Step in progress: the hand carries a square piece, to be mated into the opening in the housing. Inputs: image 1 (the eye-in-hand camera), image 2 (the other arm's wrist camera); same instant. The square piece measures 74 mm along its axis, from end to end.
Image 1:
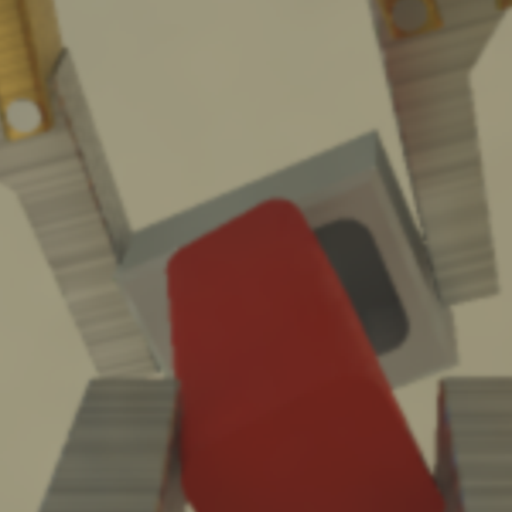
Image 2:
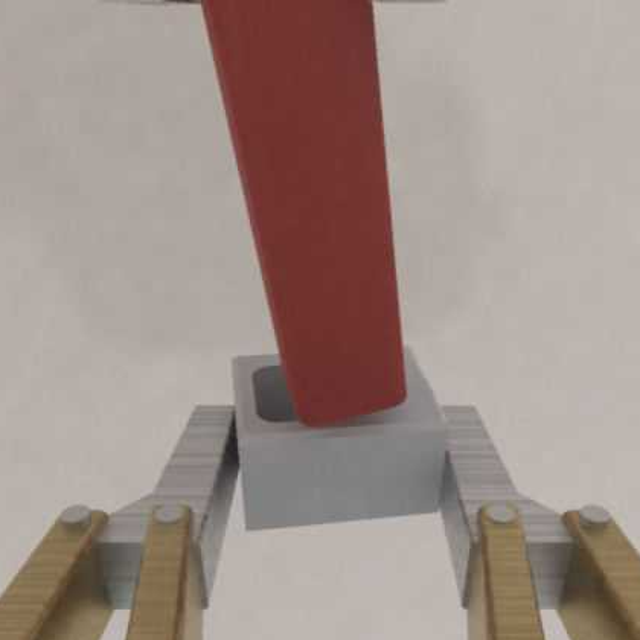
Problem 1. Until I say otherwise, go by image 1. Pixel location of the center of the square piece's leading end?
(258, 288)
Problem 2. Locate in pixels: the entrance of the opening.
(321, 304)
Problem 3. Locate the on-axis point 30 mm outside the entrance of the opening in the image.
(313, 386)
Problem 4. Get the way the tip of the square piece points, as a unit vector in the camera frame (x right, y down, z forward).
[-0.10, -0.40, 0.91]
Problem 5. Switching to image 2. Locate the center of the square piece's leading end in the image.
(343, 387)
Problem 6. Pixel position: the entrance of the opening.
(306, 390)
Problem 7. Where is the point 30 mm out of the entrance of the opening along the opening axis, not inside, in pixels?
(304, 242)
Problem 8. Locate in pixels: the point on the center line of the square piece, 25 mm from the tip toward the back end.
(324, 261)
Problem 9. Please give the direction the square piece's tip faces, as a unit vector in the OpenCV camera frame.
[0.14, 0.76, 0.63]
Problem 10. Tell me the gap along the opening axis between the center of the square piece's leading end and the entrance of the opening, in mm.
4.5 mm
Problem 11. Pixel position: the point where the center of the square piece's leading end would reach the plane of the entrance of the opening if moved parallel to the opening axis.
(343, 406)
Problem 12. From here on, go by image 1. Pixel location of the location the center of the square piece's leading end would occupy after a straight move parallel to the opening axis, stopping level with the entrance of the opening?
(260, 278)
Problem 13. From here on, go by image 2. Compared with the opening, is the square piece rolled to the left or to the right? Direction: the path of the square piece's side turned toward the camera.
right
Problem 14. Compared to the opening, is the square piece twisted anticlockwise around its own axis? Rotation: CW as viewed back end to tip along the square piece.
yes
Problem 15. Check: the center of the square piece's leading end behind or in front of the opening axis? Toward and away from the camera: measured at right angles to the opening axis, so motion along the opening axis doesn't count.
in front
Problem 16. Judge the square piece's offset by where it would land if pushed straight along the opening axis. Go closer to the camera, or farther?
Farther.
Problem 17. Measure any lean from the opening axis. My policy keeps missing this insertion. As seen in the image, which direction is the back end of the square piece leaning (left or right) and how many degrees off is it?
Left, 9 degrees
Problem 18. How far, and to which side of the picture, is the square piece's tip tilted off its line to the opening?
9° to the right
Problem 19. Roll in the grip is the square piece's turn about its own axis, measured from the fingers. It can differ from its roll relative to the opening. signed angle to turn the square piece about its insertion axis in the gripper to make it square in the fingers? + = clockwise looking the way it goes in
+28°
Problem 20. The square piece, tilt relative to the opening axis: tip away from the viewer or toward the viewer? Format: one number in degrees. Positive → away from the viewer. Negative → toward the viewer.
1
